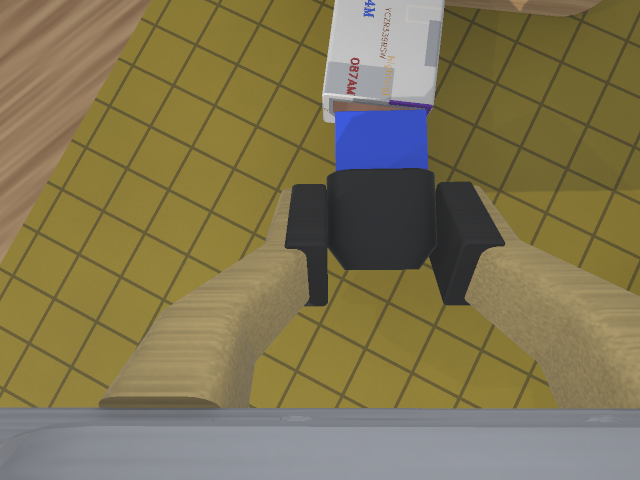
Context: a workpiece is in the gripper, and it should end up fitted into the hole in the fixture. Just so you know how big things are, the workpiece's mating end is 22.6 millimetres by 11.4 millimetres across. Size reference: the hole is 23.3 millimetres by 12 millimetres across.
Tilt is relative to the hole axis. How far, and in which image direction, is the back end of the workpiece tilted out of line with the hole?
8.0° to the right
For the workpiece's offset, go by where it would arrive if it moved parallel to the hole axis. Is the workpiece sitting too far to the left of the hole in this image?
No
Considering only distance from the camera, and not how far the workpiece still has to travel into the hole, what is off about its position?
It is too close to the camera
